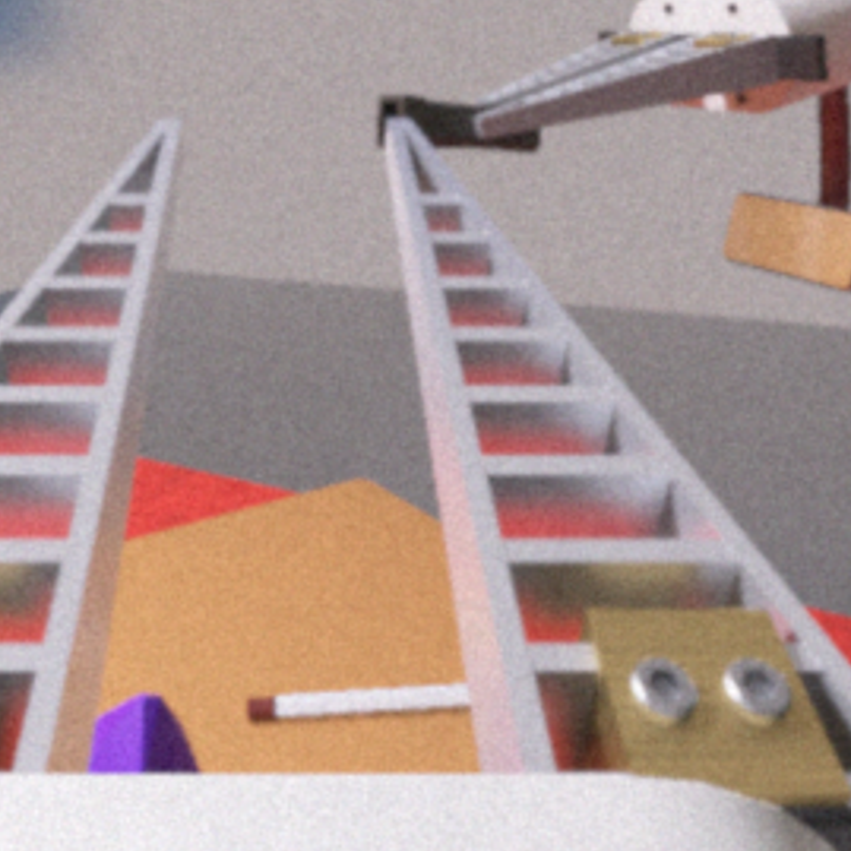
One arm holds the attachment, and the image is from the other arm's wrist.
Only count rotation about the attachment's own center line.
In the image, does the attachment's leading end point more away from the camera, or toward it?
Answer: Toward
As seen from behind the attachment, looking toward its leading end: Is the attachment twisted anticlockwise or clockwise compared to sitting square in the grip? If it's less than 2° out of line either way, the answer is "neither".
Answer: Clockwise
